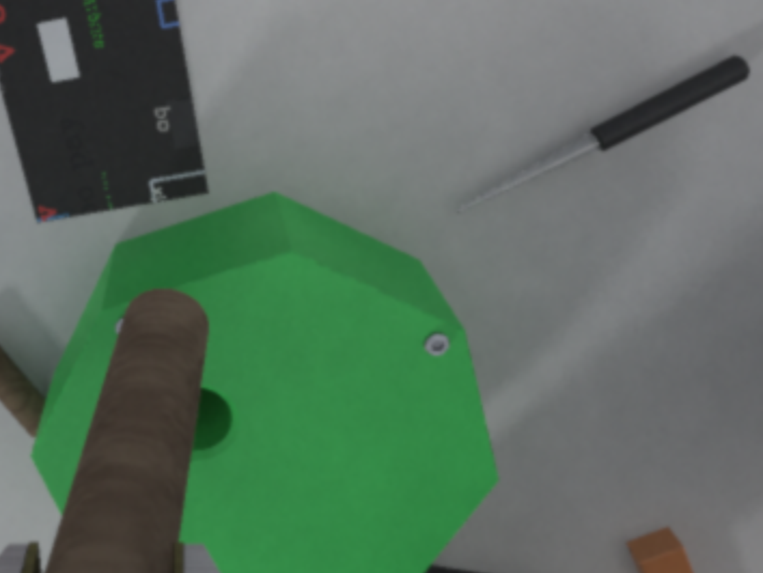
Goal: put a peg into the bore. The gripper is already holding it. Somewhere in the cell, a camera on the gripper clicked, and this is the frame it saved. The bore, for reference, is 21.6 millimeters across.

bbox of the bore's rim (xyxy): [156, 390, 232, 454]
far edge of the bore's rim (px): [193, 454]
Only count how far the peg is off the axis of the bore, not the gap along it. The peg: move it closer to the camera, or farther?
Farther
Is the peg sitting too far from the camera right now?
No
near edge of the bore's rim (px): [195, 390]
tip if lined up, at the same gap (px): [194, 456]
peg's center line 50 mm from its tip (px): [134, 466]
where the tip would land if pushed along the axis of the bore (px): [167, 298]
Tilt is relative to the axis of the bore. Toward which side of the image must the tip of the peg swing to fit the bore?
Left
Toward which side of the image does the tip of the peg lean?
Right
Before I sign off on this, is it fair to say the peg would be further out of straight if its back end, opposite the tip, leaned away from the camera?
Yes
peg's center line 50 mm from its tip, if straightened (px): [159, 446]
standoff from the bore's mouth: 15.5 mm
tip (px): [166, 325]
